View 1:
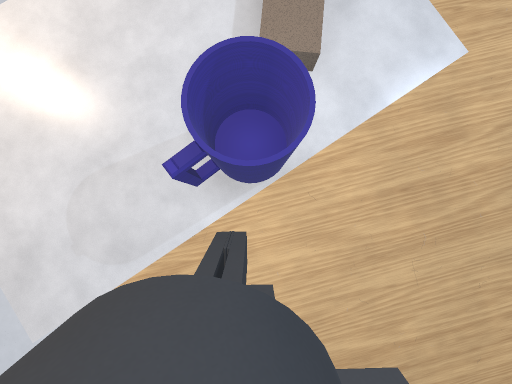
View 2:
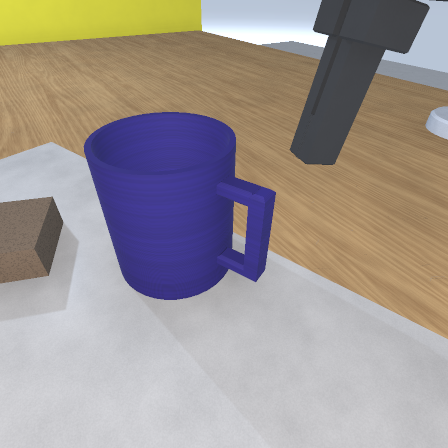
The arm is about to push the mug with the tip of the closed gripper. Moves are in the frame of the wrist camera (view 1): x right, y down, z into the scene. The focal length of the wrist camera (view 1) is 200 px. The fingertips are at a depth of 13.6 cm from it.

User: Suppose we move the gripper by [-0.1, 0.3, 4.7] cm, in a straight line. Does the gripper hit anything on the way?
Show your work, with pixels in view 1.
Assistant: Path of the gripper's tip: [232, 246] to [237, 236]
Height above the table: 7.0 cm to 2.2 cm
Nothing is in the way.
Answer: No

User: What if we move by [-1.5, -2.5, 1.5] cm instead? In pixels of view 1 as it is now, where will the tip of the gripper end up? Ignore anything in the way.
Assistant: [215, 208]

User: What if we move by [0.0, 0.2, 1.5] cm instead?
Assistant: [234, 244]

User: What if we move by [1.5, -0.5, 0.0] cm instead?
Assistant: [254, 239]

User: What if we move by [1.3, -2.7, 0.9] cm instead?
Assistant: [251, 206]

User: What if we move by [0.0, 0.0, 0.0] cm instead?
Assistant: [232, 247]

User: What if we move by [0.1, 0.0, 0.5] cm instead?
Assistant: [234, 245]

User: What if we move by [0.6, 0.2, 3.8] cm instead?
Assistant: [244, 237]

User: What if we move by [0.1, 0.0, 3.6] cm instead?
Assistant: [238, 235]
